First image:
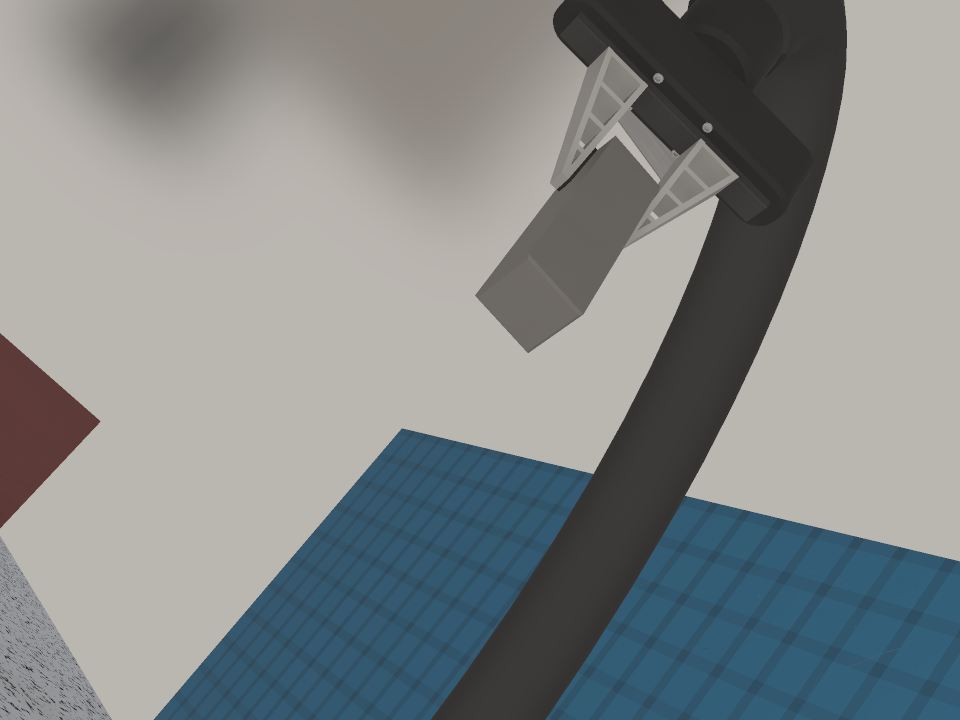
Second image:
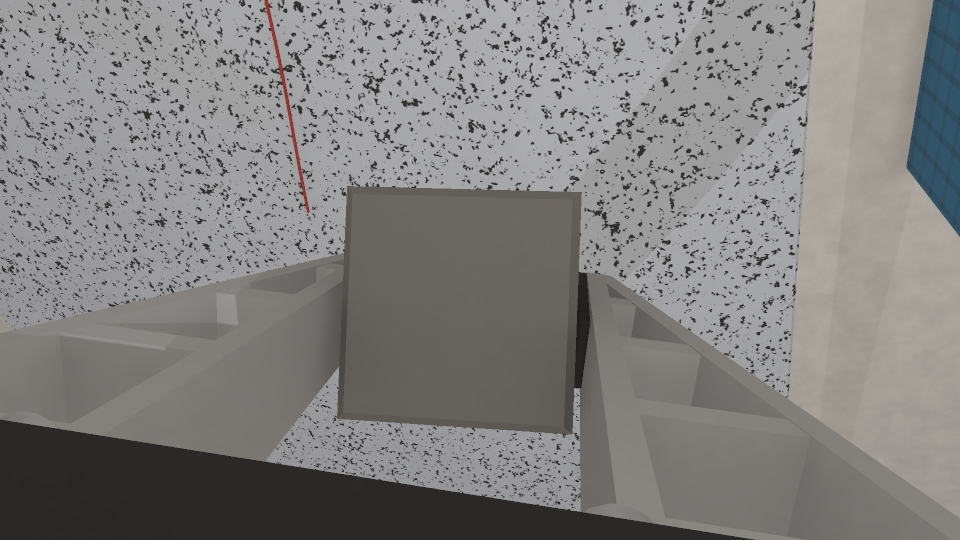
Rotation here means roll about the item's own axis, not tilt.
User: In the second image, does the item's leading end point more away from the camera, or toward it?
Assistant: away
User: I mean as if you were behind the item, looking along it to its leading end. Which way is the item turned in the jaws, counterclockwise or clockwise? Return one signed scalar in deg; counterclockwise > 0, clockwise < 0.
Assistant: 5
